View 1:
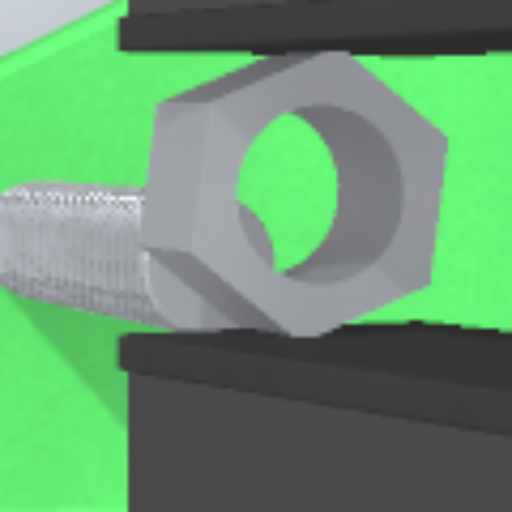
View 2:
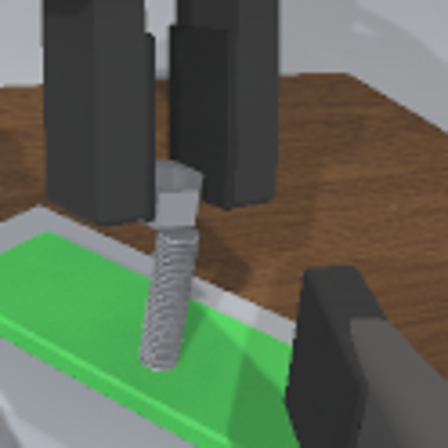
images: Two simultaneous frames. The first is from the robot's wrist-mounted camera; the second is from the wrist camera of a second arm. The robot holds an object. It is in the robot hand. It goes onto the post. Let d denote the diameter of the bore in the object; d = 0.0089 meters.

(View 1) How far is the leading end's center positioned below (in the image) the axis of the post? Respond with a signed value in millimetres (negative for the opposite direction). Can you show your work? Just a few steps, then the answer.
Leading end at (259, 190), post at (211, 265)
Gap along the axis ≈ 4.4 mm
Pushed straight on, it lands at (223, 188)
Its miss has a component of 77.6 px up in the image
Scale that way ≈ 18.41 px/mm
Offset = 77.6 / 18.41 = 4.2 mm
Answer: -4.2
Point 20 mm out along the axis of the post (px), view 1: (397, 292)
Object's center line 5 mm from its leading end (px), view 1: (303, 193)
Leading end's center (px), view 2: (160, 211)
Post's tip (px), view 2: (178, 232)
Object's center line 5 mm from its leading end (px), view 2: (163, 185)
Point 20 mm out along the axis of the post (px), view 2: (194, 128)
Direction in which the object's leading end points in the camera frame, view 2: [-0.08, 0.89, 0.45]
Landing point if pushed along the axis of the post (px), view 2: (157, 233)

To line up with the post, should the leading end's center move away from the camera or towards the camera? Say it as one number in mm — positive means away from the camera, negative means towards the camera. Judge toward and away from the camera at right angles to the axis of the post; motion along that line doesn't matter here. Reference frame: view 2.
1.8

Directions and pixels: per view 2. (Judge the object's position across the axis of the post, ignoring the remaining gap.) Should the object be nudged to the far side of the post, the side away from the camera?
Yes
